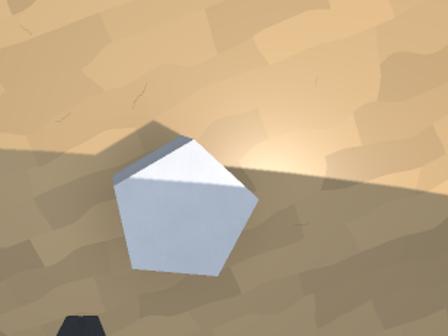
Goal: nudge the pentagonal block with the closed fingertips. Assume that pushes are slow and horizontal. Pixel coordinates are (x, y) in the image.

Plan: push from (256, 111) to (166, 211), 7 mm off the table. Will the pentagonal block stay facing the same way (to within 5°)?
Yes
